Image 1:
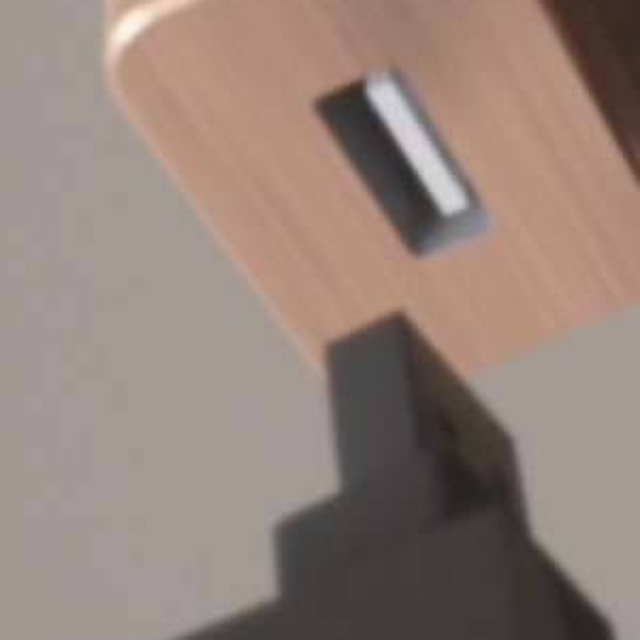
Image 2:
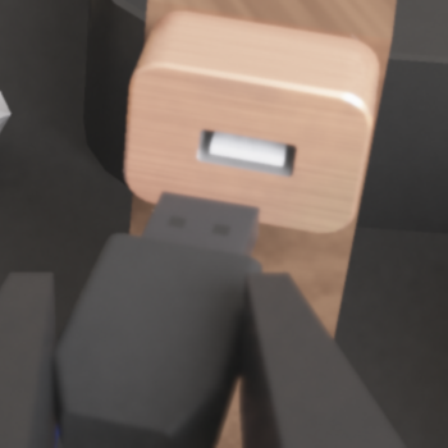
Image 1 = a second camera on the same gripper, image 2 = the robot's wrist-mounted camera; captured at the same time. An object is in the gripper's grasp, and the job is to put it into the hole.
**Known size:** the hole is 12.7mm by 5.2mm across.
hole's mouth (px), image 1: (405,165)
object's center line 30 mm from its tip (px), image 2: (140,384)
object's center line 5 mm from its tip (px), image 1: (432,465)
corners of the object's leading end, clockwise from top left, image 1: (319,342), (399,303), (516,437), (441,473)
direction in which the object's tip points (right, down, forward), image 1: [-0.23, -0.68, 0.70]
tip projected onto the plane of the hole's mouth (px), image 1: (398,204)
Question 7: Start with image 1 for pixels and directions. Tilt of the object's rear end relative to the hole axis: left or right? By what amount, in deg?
right, 1 deg
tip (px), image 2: (210,212)
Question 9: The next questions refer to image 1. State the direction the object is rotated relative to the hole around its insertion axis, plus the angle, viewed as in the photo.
counterclockwise, 4°
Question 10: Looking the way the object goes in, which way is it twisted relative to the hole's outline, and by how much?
Counterclockwise, 4°
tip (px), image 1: (421,391)
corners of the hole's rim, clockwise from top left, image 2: (200,128), (297,145), (292,177), (196,160)
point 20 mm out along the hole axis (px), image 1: (437,411)
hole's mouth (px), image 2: (246,153)
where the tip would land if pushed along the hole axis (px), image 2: (230,140)
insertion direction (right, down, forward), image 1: [-0.21, -0.63, 0.75]
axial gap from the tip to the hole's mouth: 15.5 mm
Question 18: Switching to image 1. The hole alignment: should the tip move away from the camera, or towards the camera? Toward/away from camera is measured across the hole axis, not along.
towards
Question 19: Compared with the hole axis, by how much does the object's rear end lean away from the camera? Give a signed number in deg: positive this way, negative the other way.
4
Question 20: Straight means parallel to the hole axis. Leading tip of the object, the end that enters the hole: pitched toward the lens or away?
Toward the lens
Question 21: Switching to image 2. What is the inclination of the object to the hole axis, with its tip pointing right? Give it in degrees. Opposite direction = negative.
4
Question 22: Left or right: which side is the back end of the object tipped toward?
Left
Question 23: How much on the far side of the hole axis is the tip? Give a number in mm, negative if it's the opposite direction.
-1.3
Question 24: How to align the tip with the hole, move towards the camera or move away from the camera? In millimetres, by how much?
away, 1.3 mm
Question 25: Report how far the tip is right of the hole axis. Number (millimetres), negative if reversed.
-2.4
